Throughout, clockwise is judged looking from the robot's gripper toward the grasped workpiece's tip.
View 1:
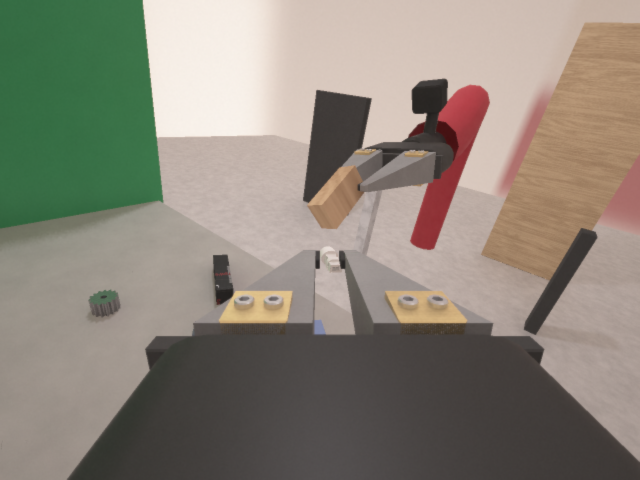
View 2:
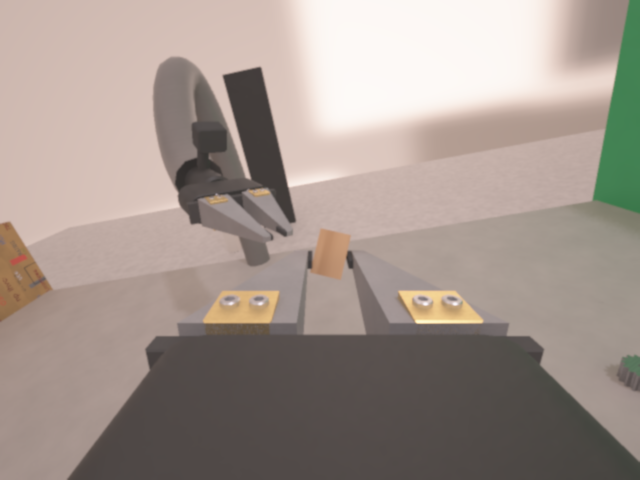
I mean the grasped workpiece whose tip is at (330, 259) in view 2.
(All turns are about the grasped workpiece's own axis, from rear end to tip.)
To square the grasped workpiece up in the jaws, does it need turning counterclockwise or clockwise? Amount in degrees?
Counterclockwise, 13 degrees
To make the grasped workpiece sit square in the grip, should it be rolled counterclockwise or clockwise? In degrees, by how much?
Counterclockwise, 13 degrees
